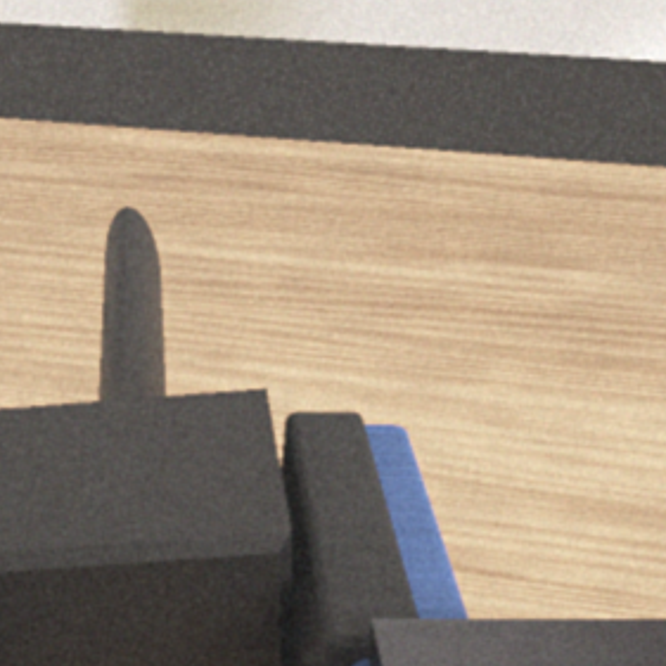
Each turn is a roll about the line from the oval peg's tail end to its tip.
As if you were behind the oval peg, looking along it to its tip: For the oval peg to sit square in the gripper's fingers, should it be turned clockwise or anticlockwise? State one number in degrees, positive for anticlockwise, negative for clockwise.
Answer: -5

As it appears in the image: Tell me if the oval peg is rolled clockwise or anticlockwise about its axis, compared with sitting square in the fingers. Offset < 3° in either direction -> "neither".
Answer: anticlockwise

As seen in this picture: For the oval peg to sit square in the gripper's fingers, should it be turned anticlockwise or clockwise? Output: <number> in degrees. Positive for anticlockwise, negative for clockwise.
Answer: -5

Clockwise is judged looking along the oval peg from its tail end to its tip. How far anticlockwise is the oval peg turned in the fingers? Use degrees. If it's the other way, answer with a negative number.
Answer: +5
